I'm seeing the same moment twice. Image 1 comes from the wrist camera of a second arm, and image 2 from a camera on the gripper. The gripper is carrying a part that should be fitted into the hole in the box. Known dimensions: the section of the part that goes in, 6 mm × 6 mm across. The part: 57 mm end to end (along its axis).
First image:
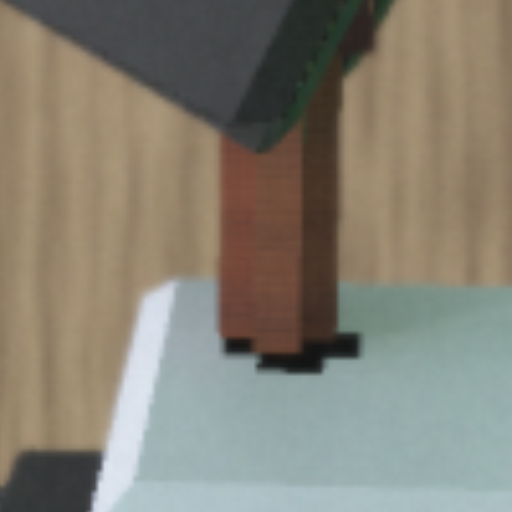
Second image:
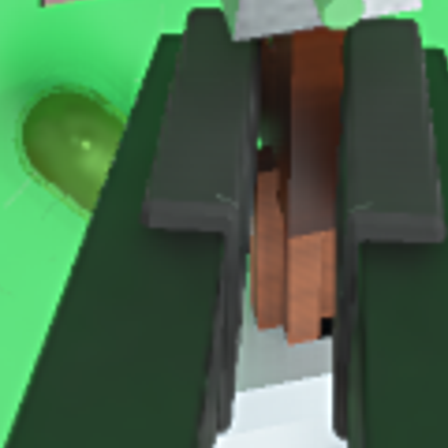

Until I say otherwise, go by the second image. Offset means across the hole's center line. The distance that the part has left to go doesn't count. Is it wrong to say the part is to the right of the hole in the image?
Yes
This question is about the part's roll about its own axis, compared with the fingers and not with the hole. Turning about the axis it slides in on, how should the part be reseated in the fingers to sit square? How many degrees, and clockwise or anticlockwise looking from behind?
17 degrees clockwise
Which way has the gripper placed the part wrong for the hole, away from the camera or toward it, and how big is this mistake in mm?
Toward the camera, 1 mm.
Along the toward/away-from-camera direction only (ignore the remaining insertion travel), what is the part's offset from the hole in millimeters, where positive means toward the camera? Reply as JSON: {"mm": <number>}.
{"mm": 1}
